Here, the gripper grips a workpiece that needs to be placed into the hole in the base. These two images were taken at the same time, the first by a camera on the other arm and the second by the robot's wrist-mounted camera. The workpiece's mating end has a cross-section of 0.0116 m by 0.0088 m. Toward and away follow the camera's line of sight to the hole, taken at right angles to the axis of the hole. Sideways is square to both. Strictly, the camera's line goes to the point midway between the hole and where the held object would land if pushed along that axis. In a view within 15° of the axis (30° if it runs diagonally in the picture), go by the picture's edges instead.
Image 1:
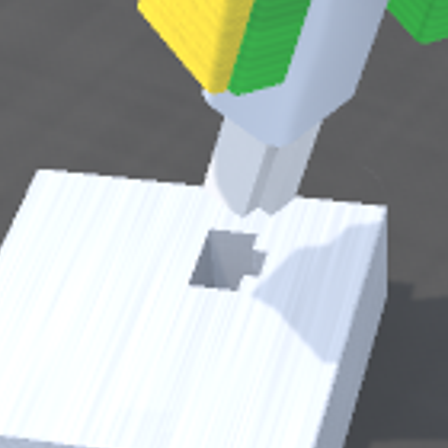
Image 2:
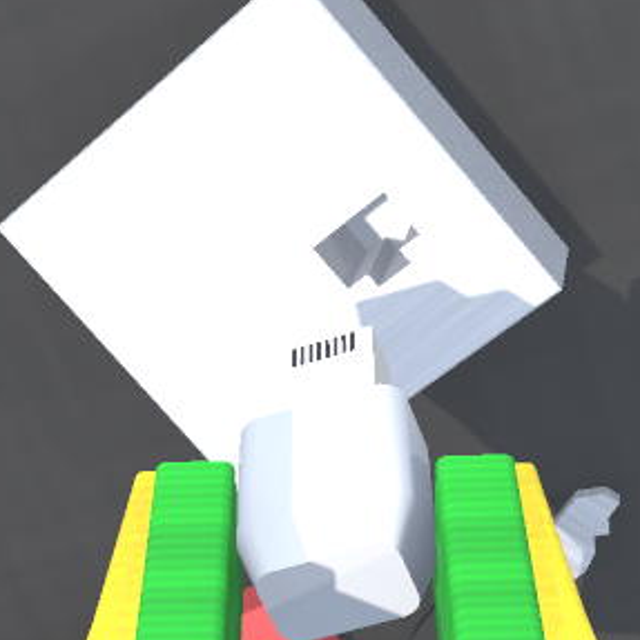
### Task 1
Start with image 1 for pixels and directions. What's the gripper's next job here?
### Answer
Swing the workpiece's tail end 17° left and 5° to the far side, pivoting on its tip. Twist it 23° counterclockwise, as seen from its tail end. Move the workpiece 0.0040 m left and 0.0075 m to the far side. Then guide it straight in.
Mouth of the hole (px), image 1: (223, 259)
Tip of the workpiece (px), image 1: (248, 185)
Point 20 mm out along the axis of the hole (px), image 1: (213, 140)
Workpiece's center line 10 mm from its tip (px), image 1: (268, 126)
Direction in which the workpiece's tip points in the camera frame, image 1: [-0.23, 0.57, 0.79]
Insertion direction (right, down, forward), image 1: [0.06, 0.64, 0.76]
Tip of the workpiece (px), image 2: (332, 360)
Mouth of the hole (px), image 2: (365, 241)
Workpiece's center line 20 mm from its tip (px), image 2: (335, 472)
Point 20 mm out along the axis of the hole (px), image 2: (335, 297)
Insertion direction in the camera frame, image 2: [0.19, -0.37, 0.91]
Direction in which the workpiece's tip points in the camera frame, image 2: [-0.01, -0.57, 0.82]
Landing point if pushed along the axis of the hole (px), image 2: (360, 304)
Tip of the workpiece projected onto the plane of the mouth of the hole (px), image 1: (255, 293)
